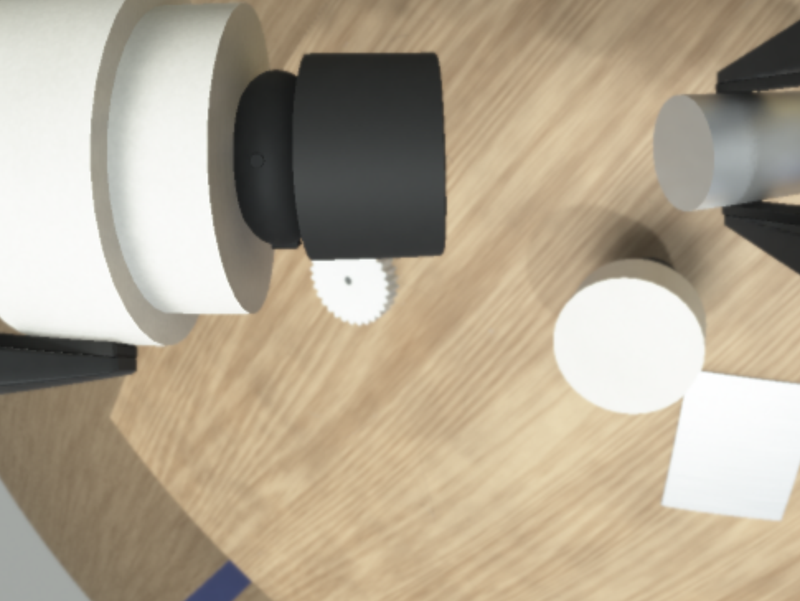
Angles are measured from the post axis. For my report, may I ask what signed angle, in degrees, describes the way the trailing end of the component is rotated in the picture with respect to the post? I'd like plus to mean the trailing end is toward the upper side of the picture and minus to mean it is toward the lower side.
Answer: +2°

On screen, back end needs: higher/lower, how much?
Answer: Lower, 2°

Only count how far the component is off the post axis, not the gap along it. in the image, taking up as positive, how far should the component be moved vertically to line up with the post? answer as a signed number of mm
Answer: -3 mm

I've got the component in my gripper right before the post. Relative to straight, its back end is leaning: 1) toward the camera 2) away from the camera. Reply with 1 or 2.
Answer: 2

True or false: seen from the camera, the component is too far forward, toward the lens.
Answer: True
